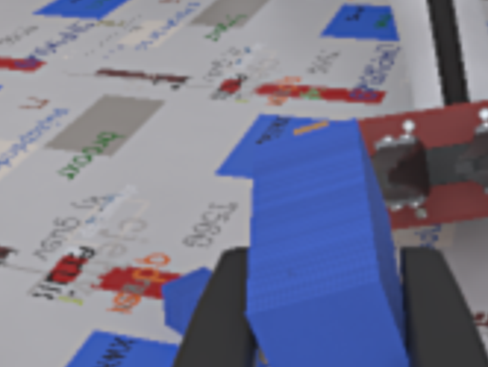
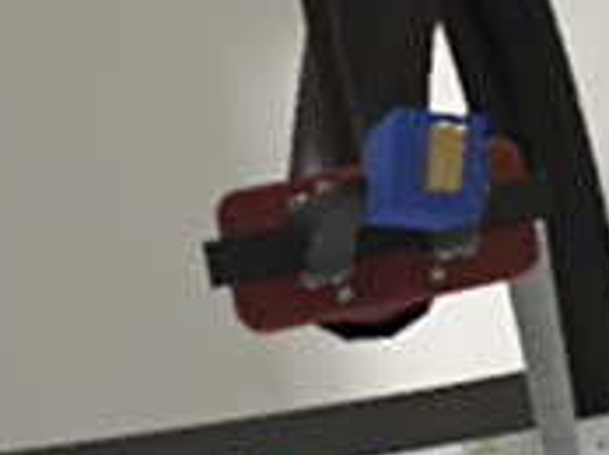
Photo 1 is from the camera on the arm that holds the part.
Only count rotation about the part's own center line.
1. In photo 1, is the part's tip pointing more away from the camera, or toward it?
Away
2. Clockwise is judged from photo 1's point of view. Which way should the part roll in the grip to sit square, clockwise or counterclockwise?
Clockwise
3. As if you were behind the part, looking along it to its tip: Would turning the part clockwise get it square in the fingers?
Yes
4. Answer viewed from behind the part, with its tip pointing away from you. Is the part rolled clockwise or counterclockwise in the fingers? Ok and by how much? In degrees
Counterclockwise, 17°
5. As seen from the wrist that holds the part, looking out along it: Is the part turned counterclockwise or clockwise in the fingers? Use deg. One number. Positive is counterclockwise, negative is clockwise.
+17
